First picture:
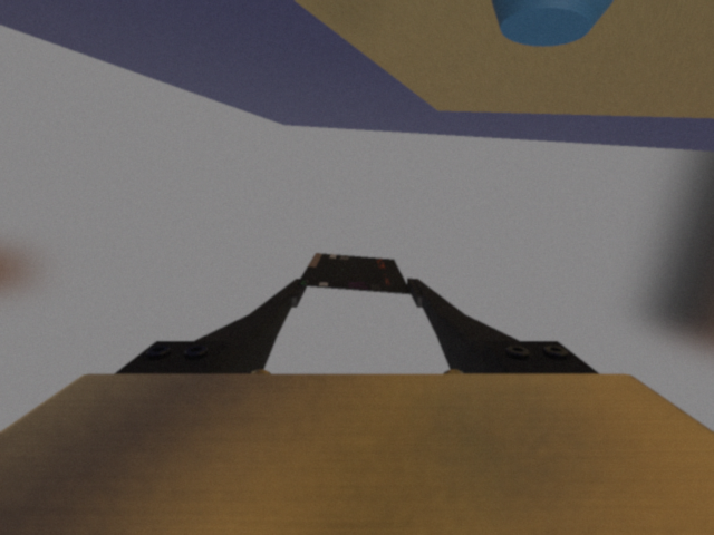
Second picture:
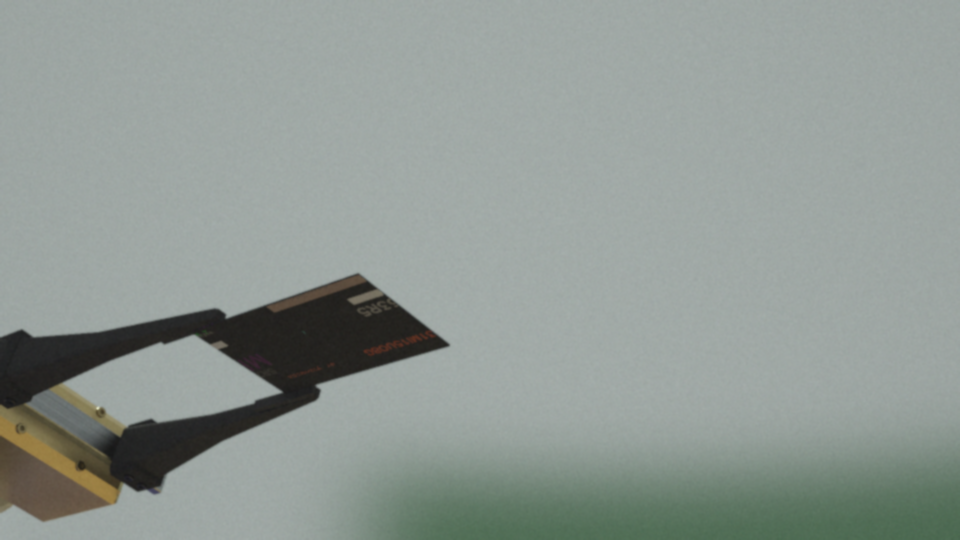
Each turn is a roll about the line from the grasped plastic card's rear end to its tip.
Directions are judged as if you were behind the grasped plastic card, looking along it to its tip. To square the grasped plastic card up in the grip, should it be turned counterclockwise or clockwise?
counterclockwise
